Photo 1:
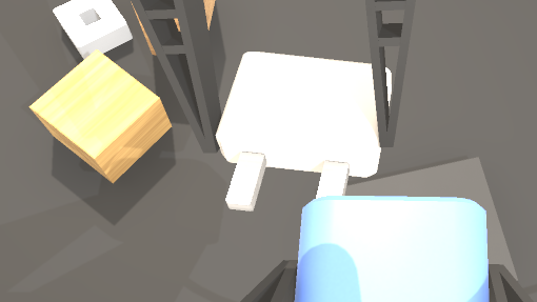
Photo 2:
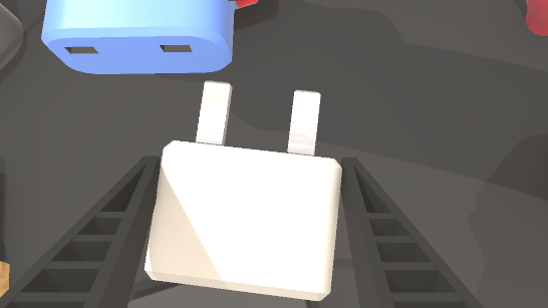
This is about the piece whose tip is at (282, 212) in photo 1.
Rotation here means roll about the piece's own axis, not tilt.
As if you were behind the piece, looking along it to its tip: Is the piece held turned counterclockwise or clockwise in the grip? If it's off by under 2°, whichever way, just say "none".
counterclockwise
